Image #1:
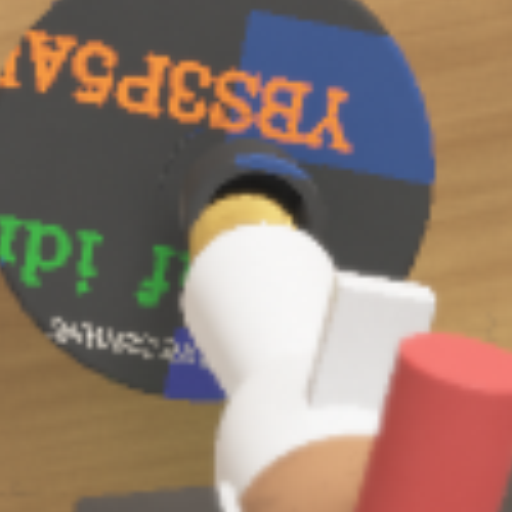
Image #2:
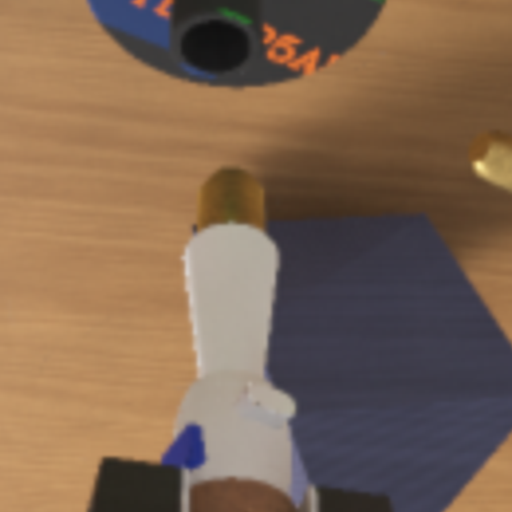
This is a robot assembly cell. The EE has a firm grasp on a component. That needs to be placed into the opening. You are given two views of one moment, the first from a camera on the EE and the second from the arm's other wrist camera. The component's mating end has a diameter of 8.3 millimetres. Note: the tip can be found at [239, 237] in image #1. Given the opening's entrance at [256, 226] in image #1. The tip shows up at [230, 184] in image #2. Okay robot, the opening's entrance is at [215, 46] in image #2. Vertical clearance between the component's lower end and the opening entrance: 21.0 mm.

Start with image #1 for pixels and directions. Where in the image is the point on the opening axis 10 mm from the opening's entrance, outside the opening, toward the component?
[265, 243]
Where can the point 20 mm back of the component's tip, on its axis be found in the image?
[272, 332]
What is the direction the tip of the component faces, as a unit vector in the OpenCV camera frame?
[-0.07, -0.43, 0.90]
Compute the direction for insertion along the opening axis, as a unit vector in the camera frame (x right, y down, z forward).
[-0.02, -0.26, 0.96]
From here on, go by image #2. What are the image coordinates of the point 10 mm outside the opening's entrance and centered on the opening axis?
[214, 102]
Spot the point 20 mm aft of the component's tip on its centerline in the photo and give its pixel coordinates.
[231, 297]
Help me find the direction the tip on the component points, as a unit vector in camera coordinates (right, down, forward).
[0.00, -0.72, 0.70]
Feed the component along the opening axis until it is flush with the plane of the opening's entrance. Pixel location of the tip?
[231, 63]
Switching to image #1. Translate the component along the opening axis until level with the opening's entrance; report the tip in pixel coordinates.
[223, 201]
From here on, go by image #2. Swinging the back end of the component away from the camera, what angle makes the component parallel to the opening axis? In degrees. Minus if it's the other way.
10
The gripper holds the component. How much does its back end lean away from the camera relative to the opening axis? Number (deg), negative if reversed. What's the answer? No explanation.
-10
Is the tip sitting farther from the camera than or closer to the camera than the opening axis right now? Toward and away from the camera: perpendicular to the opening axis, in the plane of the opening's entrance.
farther
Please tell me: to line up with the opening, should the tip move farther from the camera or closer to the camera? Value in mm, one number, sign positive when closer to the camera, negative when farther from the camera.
3.0
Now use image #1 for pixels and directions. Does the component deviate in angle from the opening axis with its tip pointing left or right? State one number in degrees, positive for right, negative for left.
-3
